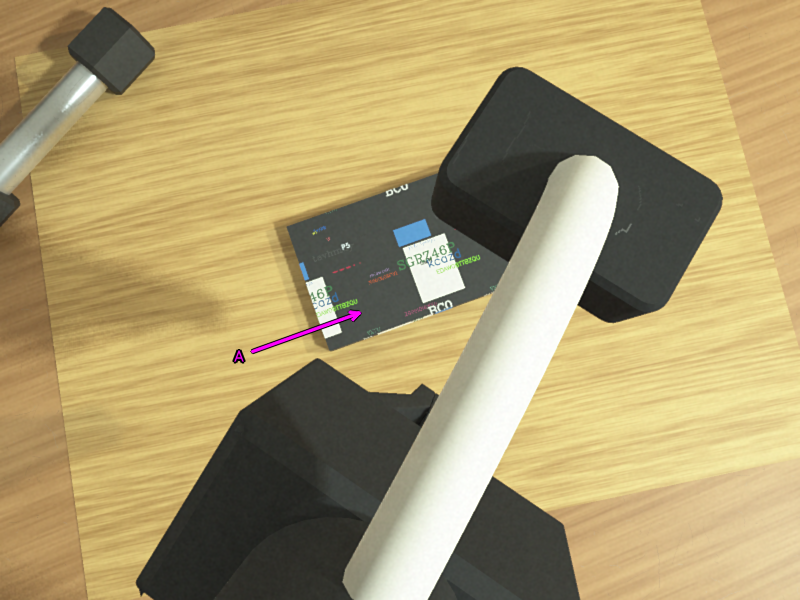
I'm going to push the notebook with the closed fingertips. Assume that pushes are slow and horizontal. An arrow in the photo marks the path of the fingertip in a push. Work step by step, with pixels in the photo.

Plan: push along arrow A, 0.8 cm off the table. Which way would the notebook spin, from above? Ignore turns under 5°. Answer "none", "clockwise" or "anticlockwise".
Center of mass: [405, 254]
Path: [252, 351] to [358, 313]
Looking along the push, its line passes 2.7 cm right of the center of mass.
Pushing on the right turns it counterclockwise.
Answer: anticlockwise
